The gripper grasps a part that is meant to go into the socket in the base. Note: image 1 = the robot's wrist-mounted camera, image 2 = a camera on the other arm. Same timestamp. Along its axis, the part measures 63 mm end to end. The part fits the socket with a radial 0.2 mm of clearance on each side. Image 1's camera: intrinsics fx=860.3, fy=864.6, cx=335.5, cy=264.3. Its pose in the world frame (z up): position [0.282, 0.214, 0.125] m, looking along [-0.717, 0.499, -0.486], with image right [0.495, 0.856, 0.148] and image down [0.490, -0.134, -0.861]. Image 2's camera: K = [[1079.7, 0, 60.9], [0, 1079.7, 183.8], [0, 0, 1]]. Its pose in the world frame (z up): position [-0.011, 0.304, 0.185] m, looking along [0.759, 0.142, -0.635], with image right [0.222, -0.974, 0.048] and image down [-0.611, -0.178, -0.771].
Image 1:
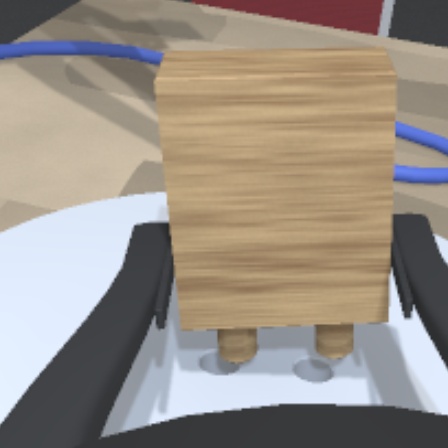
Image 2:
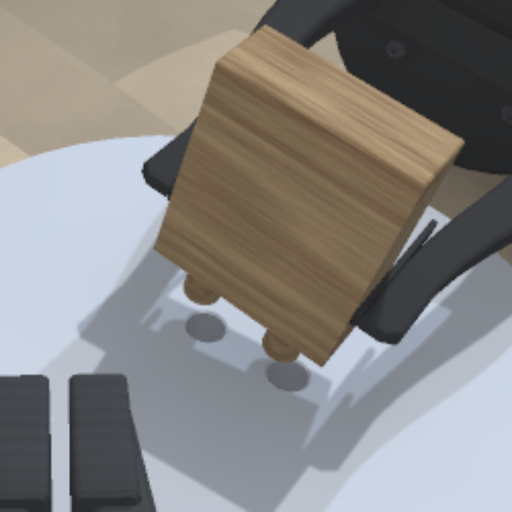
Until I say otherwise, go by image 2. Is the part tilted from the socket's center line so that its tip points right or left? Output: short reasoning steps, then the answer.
Tip at (239, 319)
50 mm back along its center line: (316, 151)
If it were straight, that would be at (281, 131)
The difference has a component of 38.3 px right
At about 5.62 px/mm, that's 38.3 / 5.62 = 6.8 mm
Its rear end leans asin(6.8 / 50) = 8° that way, so its tip points left
So: left
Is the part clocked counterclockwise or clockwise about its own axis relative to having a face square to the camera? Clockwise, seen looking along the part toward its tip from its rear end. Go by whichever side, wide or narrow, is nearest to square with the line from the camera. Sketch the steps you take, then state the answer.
Across its tip, its midline runs from (186, 281) to (296, 359)
Square to the camera, that would run from (178, 291) to (302, 348)
So it's rolled about 14° clockwise
So: clockwise
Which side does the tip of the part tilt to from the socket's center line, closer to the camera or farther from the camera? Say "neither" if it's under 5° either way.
neither
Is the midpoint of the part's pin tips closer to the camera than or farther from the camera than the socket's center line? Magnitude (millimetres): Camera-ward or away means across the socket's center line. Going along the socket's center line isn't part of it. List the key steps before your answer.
Image 2: tip at (239, 319), socket at (246, 349)
Image 1: tip at (286, 351), socket at (267, 365)
Let g be the gap along the axis, d the offset away from image 2's camera, and s the offset to the right in image 2
s ≈ -2.7 mm
In image 2 it looks 5.8 mm out along the axis: 0.69 g + 0.73 d + 0.01 s = 5.8
In image 1 it looks 3.5 mm out along the axis: 0.81 g - 0.53 d - 0.27 s = 3.5
Solving: g = 5.3 mm, d = 2.9 mm
So: farther, 2.9 mm
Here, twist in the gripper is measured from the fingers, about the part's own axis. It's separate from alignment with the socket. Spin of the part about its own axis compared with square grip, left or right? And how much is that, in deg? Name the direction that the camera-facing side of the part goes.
0°
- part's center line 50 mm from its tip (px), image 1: (278, 128)
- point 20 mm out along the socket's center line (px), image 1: (277, 286)
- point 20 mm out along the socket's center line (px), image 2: (261, 282)
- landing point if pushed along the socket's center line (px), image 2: (236, 336)
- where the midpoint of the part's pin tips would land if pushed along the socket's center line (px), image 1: (283, 371)
